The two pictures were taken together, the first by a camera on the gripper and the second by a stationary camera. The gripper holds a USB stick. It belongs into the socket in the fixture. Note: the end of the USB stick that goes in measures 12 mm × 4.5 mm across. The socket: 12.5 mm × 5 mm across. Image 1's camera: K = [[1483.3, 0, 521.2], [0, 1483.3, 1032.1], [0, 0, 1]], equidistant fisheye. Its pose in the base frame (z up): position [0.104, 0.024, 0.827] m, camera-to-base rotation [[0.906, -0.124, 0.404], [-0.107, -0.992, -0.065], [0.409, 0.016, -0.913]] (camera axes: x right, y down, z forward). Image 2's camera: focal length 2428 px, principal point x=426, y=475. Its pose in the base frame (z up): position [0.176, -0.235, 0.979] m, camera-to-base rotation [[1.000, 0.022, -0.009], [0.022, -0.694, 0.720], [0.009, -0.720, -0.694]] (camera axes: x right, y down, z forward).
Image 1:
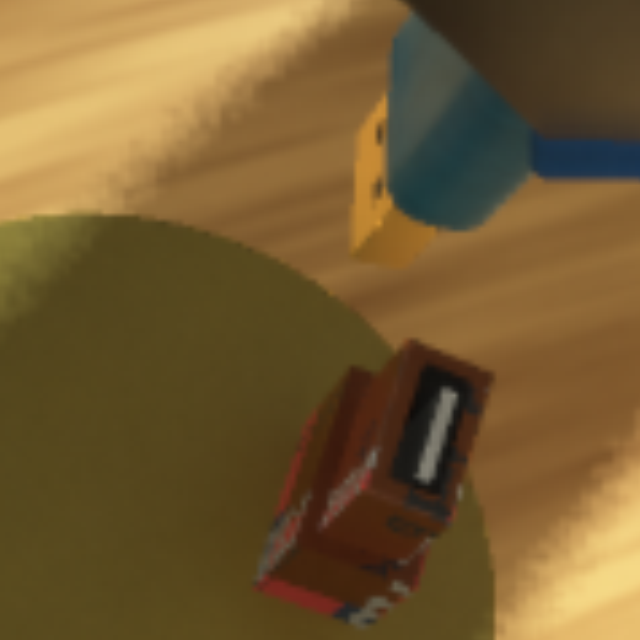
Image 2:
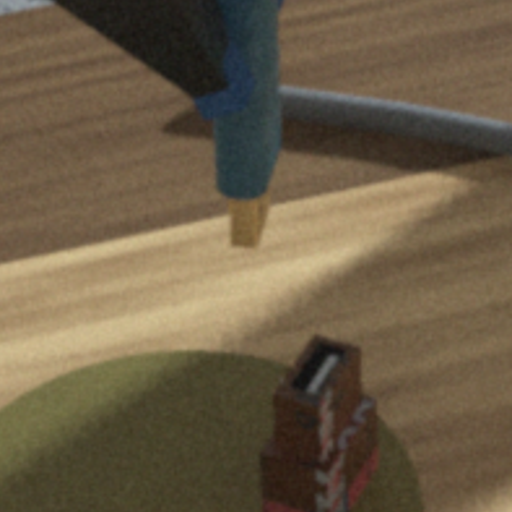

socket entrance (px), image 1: x=431, y=428
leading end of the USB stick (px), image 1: x=381, y=200
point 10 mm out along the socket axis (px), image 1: x=473, y=387
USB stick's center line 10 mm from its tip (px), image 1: x=430, y=138
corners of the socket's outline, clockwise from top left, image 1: x=424, y=361, x=473, y=381, x=438, y=497, x=387, y=477
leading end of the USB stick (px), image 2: x=251, y=225
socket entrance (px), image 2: x=317, y=368
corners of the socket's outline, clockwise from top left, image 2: x=319, y=342, x=346, y=349, x=315, y=395, x=288, y=387
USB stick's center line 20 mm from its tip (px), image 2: x=247, y=127
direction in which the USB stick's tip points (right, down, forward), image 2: [-0.02, 0.70, 0.71]
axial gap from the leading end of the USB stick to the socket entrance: 21.2 mm
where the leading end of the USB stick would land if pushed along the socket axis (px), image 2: x=256, y=323
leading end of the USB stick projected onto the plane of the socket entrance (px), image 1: x=302, y=312
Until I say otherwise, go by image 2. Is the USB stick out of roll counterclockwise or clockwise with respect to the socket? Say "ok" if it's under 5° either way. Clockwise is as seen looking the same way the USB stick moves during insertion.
counterclockwise
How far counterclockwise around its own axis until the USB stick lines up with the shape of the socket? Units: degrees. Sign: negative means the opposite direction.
-15
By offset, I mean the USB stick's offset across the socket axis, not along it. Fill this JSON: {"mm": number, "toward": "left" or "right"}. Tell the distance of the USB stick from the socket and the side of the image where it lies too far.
{"mm": 10.1, "toward": "left"}
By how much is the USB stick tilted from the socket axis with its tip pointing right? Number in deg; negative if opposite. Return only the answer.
-1
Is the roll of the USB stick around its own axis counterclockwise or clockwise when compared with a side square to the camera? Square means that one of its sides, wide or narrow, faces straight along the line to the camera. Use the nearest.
clockwise
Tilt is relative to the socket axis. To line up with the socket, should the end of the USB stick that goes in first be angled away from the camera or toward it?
toward
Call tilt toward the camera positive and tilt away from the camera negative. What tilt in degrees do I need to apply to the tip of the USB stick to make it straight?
+2°
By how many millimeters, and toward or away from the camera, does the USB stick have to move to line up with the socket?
12.1 mm toward the camera.
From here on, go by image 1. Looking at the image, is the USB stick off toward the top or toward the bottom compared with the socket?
It's off toward the top of the image.
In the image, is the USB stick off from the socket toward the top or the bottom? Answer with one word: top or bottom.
top
